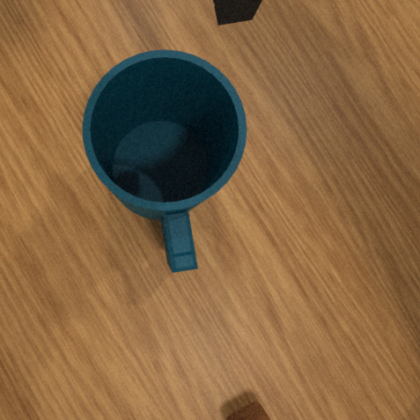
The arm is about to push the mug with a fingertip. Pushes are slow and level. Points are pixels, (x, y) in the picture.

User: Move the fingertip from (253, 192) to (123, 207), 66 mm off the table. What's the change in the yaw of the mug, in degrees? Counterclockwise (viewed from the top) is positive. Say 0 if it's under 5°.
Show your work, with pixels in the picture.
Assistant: In the picture, it goes mostly left.
The center of mass is at (163, 166). Projected to the push's height, it's at (164, 154).
The push's line passes below the center of mass.
Pushing left, below the center of mass, turns it clockwise.
Answer: -39
